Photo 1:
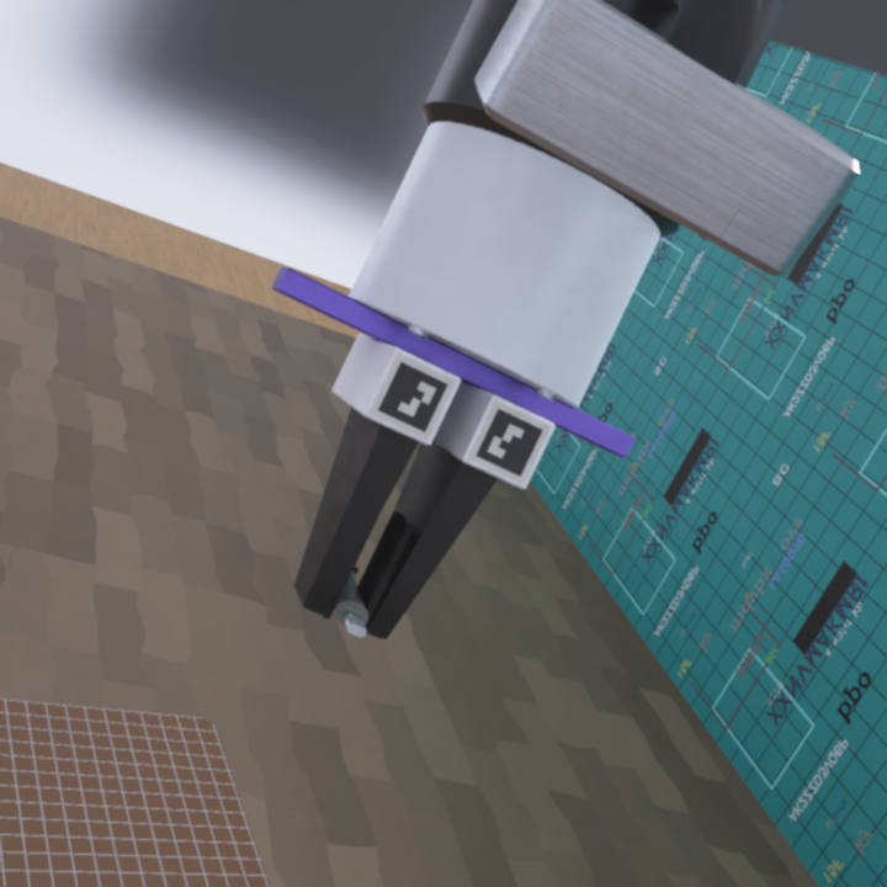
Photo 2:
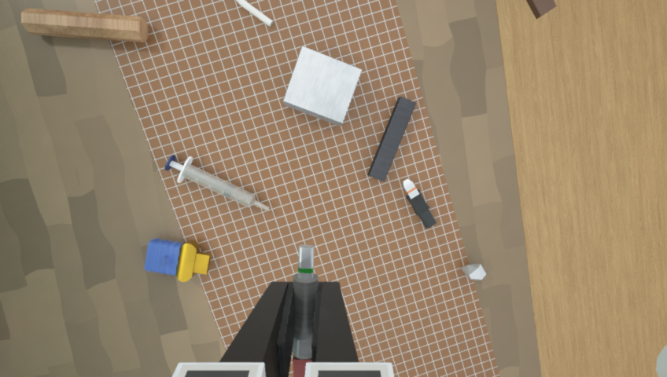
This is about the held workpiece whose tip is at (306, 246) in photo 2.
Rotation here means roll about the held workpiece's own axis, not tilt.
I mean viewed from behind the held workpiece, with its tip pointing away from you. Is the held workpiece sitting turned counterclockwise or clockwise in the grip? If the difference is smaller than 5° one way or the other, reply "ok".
ok
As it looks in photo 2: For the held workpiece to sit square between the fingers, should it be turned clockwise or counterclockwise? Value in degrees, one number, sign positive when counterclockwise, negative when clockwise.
1
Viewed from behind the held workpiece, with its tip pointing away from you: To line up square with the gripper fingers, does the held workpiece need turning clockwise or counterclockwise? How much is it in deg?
1° clockwise
